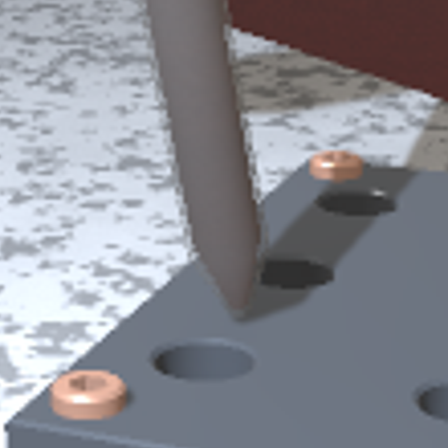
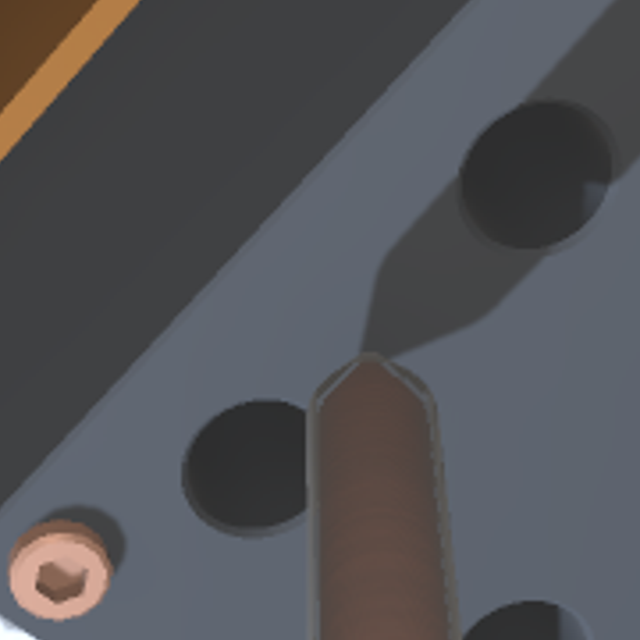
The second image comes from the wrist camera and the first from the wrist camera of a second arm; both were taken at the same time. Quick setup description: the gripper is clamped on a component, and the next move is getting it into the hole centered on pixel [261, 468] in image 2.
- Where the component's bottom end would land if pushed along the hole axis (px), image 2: (366, 359)
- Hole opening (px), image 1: (204, 358)
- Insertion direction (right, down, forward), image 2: [-0.19, -0.56, 0.81]
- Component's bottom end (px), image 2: (369, 365)
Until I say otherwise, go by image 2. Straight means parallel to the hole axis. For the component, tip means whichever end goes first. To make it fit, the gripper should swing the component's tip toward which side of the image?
Left
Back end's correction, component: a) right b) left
a
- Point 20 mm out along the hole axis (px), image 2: (322, 637)
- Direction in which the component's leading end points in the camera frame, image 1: [0.18, 0.91, 0.36]
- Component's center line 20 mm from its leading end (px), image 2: (378, 528)
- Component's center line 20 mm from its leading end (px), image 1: (205, 124)
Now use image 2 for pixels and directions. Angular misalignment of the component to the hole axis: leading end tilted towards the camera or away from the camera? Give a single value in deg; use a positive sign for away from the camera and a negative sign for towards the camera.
4
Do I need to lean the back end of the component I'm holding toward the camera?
No.
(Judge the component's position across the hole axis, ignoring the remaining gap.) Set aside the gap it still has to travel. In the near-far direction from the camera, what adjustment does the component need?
Move it farther from the camera.
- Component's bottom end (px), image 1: (240, 313)
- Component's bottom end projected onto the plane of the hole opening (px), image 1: (240, 321)
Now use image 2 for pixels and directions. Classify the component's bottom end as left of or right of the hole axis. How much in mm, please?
9 mm right
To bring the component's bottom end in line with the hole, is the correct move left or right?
Left
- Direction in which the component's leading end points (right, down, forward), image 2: [0.00, -0.56, 0.83]
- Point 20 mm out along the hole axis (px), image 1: (205, 154)
